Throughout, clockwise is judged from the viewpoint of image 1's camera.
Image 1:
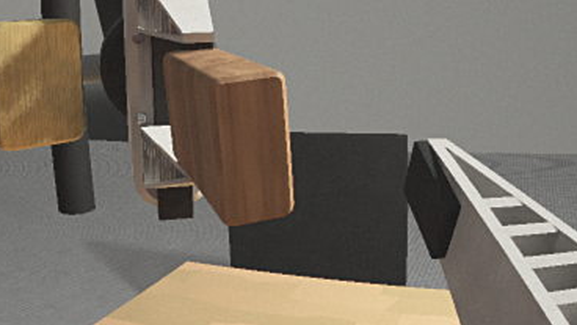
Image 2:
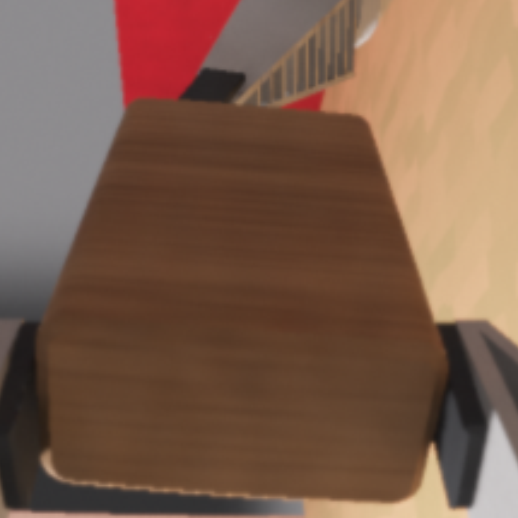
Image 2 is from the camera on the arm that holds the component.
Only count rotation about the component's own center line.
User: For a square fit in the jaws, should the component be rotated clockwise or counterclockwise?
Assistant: clockwise
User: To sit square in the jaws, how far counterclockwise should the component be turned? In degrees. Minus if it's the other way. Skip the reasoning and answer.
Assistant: -4
